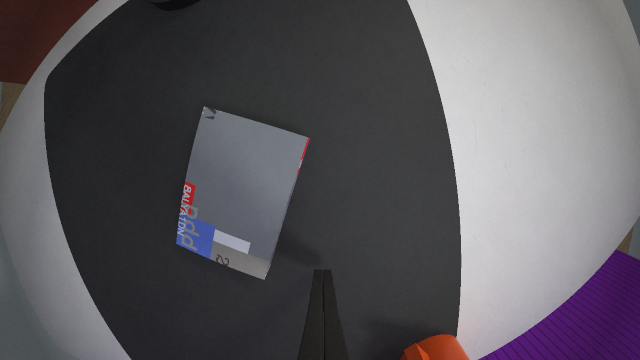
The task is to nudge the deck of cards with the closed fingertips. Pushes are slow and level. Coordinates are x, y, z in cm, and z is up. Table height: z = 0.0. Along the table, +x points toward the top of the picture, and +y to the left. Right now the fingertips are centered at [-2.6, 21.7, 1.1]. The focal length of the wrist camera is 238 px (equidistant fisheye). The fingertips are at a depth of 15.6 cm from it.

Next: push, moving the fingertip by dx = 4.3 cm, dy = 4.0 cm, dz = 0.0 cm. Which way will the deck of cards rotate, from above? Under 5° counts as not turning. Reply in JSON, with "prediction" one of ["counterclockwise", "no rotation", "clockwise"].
{"prediction": "no rotation"}
